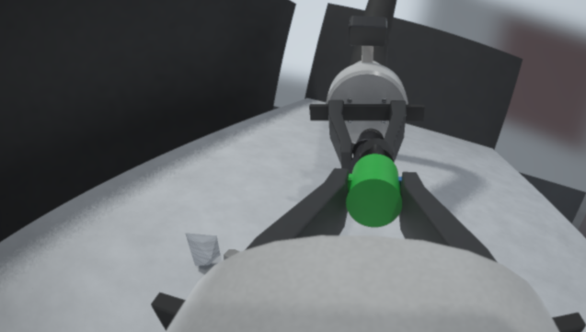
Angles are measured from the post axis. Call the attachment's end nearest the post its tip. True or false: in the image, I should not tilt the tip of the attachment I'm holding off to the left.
True
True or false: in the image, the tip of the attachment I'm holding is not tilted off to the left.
False
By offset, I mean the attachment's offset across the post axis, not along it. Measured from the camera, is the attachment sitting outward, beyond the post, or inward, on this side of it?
Inward
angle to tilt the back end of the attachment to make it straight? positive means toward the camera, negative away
-1.7°
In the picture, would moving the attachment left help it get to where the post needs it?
Yes
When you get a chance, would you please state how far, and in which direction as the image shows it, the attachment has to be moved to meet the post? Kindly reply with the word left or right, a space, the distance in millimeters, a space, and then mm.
left 7.1 mm
